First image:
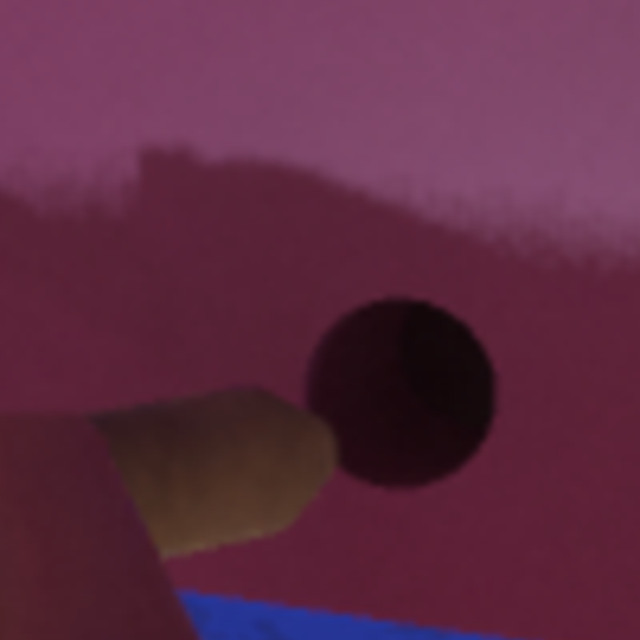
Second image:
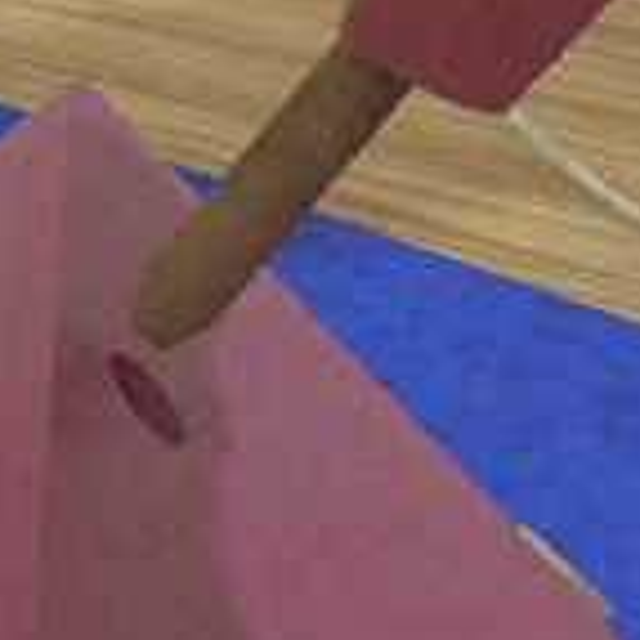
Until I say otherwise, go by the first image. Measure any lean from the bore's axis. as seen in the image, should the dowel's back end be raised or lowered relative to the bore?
it should be raised.
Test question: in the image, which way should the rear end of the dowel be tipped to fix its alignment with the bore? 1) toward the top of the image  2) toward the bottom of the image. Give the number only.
1
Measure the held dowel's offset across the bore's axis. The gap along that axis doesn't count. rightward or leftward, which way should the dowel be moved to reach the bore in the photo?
rightward
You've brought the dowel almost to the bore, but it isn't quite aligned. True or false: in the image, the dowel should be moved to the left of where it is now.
False
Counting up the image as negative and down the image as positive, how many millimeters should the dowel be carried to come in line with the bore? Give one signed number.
-2 mm
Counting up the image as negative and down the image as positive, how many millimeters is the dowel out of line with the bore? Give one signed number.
+2 mm
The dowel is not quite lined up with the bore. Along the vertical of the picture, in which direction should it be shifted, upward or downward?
Upward
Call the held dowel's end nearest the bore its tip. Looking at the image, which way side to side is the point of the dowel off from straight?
Right
